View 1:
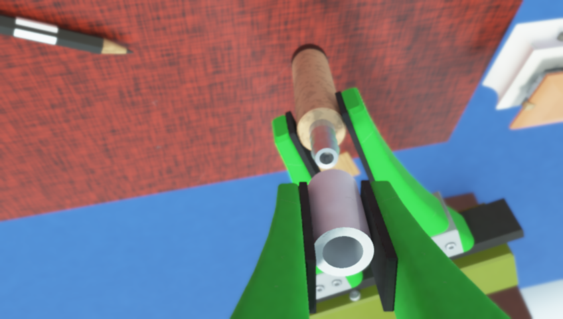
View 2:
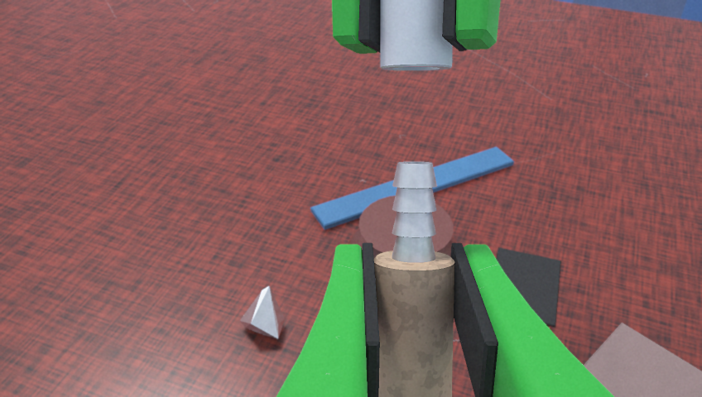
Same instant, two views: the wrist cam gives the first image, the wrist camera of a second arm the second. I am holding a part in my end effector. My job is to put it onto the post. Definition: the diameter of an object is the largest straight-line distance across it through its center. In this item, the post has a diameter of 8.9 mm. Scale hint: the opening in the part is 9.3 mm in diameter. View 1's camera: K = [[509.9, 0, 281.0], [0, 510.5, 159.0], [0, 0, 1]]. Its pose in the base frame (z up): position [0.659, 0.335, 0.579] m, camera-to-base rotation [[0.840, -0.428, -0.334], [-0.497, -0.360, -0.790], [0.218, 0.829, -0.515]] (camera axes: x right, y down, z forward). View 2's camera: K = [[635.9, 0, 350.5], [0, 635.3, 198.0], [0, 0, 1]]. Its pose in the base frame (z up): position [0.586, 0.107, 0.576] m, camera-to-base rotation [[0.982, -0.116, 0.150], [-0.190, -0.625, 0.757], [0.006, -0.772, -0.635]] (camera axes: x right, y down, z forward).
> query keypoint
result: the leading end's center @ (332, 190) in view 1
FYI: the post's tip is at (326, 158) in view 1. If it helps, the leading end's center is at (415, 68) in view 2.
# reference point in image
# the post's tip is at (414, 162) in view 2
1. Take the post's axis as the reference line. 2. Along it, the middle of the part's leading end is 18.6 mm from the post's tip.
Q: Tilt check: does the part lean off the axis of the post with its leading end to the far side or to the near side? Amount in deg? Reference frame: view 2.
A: 0°

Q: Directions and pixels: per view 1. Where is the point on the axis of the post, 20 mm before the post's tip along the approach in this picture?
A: (332, 193)

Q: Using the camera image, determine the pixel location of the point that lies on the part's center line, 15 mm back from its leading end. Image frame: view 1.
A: (337, 222)

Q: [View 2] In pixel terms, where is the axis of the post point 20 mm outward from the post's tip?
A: (416, 61)

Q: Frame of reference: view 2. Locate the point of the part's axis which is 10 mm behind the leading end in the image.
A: (416, 16)

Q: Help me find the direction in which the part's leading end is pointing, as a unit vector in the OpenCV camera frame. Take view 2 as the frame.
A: [0.00, 0.99, 0.13]

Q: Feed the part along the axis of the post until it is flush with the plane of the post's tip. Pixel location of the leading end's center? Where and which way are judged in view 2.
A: (414, 162)

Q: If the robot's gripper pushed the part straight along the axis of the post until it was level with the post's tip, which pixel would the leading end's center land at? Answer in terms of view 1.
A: (326, 158)
